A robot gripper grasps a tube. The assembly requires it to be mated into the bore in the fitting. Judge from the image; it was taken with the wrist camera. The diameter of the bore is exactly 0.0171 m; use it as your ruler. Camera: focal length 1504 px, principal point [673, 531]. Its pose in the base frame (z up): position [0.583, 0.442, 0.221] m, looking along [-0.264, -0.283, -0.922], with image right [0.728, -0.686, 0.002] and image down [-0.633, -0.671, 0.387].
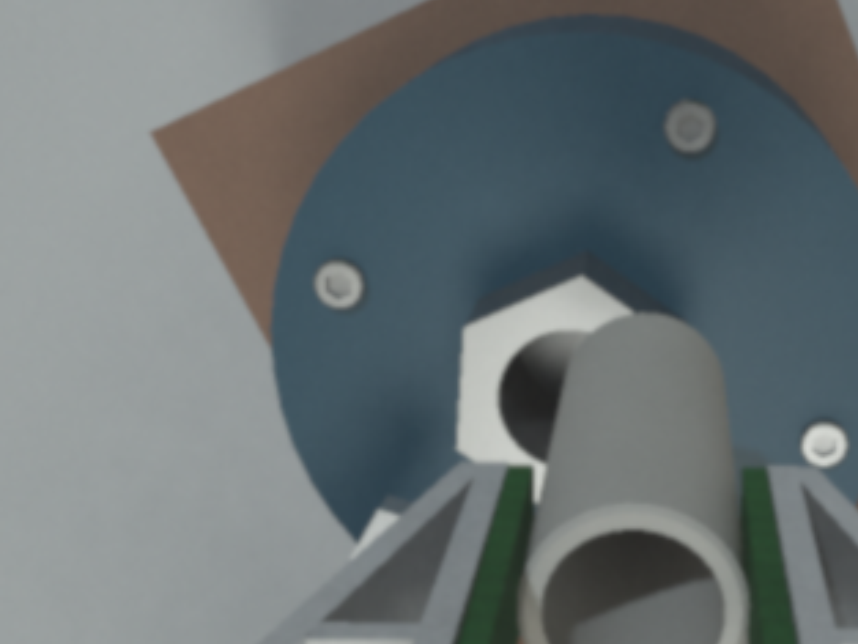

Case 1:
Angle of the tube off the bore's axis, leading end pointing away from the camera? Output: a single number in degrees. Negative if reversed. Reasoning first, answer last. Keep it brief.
If it were straight, the tube would be seen about 17° from end-on
It's seen about 17° from end-on
Its back end leans 17 - 17 = 0°
Answer: 0

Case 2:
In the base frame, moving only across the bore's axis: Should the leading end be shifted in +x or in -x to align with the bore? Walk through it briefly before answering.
Move right ≈ -7.7 mm, along [0.62, -0.78, 0.00]
Move away from the camera ≈ 10.5 mm, along [-0.78, -0.62, 0.00]
x: -7.7 × 0.62 + 10.5 × -0.78 = -13.0 mm
Answer: -x

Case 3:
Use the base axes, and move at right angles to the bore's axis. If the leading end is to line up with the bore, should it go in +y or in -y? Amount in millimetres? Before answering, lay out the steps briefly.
Move right ≈ -7.7 mm, along [0.62, -0.78, 0.00]
Move away from the camera ≈ 10.5 mm, along [-0.78, -0.62, 0.00]
y: -7.7 × -0.78 + 10.5 × -0.62 = -0.5 mm
Answer: -y, 0.5 mm

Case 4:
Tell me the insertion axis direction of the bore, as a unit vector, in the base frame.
[0.00, 0.00, -1.00]

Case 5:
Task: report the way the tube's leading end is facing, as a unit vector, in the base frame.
[0.00, 0.00, -1.00]

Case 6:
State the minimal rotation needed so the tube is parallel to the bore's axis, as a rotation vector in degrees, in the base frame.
[0, 0, 0]

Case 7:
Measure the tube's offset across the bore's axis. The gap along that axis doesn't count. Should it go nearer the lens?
No

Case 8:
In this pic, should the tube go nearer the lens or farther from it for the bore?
Farther
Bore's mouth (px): [570, 400]
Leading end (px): [644, 391]
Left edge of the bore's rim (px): [497, 390]
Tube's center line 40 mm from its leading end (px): [636, 554]
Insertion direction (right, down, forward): [0.00, -0.39, 0.92]
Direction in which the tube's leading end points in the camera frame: [0.00, -0.39, 0.92]
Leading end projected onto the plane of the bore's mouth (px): [648, 323]
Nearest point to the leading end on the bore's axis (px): [555, 479]
